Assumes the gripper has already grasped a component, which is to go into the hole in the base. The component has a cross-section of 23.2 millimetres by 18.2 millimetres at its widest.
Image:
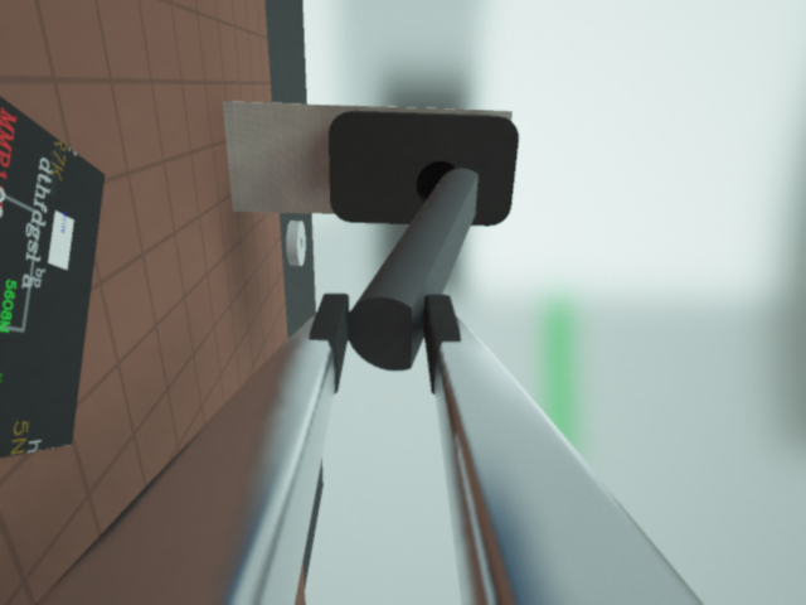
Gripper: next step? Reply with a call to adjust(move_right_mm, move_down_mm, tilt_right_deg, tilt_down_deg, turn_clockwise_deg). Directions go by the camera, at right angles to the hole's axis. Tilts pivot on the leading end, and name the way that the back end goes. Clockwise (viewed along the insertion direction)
adjust(-6.8, 2.0, 16, -9, 1)
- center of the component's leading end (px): [462, 194]
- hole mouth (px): [439, 185]
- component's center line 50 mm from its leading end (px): [439, 237]
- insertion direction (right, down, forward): [-0.02, -0.37, 0.93]
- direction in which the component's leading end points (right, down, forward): [0.27, -0.50, 0.83]
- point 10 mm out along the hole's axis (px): [441, 188]
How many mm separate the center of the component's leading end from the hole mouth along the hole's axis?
Unclear when looking along the axis: about 33 to 61 mm. A look from the side would help.
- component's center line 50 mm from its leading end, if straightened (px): [479, 217]
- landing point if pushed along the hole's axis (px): [452, 181]
